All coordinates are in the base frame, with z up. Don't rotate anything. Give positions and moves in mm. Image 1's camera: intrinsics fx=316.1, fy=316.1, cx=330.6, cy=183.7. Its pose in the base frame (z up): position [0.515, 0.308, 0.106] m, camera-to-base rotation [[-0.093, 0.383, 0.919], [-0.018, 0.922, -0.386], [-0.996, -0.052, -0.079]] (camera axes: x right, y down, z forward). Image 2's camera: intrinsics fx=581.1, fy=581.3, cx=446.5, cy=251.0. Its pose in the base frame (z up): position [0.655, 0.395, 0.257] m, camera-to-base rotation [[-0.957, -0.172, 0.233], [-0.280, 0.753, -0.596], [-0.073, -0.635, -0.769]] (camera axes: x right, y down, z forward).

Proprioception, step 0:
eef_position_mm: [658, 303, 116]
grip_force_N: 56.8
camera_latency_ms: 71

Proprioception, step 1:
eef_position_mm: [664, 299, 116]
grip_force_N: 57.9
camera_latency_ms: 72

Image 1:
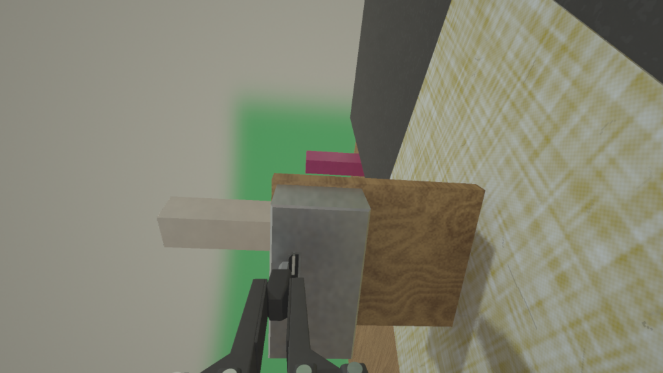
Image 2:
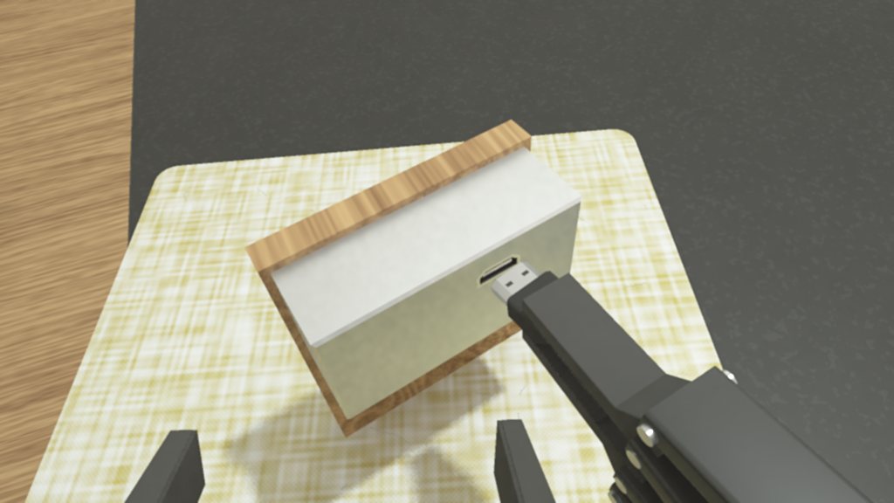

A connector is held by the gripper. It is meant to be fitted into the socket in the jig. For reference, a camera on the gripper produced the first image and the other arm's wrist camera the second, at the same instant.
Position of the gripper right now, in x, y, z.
[664, 299, 116]
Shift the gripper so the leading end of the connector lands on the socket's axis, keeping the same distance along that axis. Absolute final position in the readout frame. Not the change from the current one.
[664, 299, 112]
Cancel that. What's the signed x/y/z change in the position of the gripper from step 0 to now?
[6, -4, 0]
